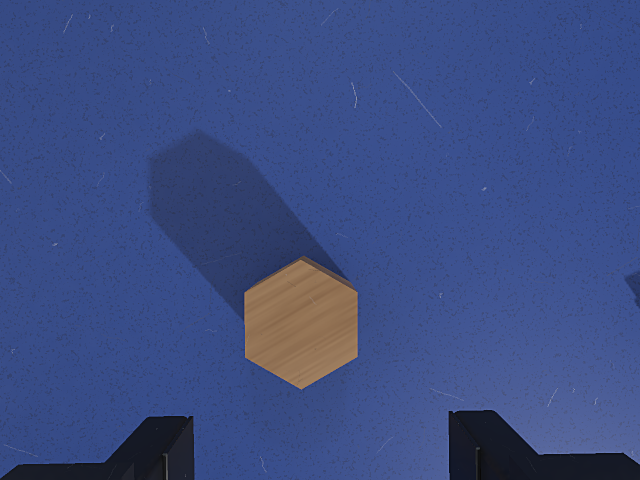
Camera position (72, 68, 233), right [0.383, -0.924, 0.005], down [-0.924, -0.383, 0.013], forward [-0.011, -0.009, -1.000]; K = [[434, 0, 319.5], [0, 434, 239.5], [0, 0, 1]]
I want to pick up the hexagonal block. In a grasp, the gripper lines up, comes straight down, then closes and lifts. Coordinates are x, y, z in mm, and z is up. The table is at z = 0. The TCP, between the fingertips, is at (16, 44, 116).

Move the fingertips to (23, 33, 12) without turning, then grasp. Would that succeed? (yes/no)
no

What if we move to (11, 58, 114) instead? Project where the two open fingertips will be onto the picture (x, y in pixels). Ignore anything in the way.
(142, 453) and (391, 448)

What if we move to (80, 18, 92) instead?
(363, 271) and (575, 267)
